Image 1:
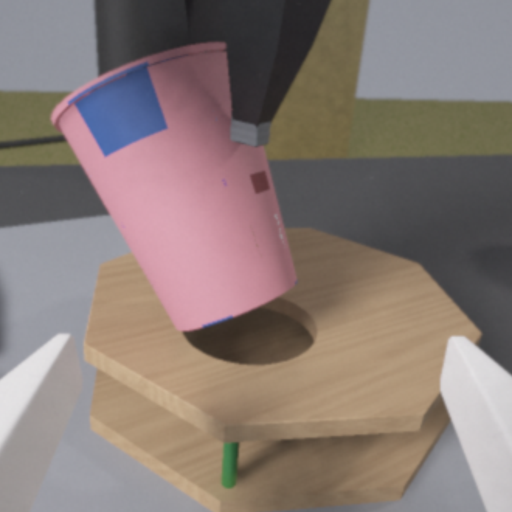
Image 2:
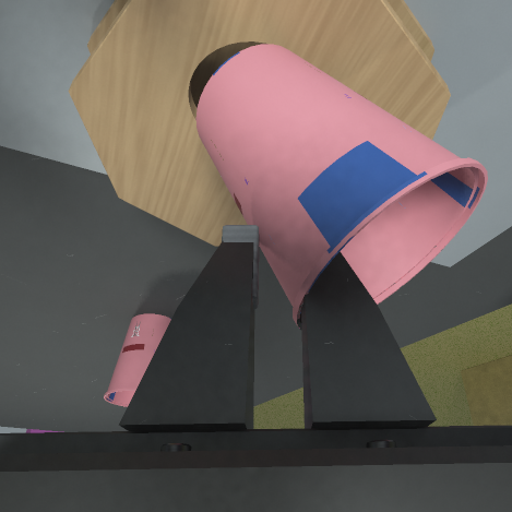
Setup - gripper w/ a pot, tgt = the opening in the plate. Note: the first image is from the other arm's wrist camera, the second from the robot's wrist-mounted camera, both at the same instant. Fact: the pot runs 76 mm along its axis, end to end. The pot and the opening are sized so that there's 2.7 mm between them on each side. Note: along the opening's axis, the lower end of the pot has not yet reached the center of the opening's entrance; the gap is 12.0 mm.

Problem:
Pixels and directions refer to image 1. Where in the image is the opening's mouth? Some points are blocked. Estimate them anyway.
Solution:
(249, 324)

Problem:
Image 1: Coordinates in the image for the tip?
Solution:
(237, 303)

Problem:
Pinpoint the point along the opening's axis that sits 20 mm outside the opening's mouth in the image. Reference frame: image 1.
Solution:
(253, 275)

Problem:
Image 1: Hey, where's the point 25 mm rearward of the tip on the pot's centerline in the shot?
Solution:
(209, 235)

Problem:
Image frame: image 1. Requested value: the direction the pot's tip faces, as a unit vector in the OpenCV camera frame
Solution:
[0.36, 0.92, 0.14]

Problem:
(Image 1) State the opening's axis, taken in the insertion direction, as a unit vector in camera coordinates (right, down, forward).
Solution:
[-0.08, 0.88, 0.47]

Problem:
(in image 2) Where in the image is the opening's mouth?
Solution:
(253, 104)

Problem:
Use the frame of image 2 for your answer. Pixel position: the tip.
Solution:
(252, 106)

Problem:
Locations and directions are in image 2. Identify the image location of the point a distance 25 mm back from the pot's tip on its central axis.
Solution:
(291, 149)

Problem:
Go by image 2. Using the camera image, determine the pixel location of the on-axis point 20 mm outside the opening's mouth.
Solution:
(252, 139)

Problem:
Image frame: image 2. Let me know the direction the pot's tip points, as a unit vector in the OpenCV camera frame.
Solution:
[-0.55, -0.72, 0.43]

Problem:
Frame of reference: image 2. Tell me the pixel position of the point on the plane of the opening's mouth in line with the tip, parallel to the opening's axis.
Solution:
(253, 85)

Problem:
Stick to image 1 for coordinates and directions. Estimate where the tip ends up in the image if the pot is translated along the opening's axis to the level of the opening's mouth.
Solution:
(235, 333)

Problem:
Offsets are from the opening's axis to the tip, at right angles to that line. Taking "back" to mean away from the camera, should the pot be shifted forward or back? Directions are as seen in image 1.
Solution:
back

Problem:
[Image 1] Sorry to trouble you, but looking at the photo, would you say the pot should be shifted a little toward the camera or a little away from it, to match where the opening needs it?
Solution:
away

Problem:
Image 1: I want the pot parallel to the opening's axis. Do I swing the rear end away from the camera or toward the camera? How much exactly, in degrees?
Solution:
20° toward

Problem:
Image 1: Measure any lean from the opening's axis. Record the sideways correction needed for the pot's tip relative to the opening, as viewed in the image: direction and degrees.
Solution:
Left, 26°

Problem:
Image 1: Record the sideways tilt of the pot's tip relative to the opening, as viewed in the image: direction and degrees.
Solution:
Right, 26°

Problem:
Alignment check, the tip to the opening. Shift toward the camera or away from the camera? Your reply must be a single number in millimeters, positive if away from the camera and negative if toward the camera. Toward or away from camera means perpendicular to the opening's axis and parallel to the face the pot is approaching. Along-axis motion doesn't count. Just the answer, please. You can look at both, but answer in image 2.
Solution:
8.0

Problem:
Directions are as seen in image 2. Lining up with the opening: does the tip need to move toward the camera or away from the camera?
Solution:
away

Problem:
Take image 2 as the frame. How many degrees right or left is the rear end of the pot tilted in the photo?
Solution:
32° right.

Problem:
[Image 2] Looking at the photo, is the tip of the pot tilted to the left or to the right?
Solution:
To the left.
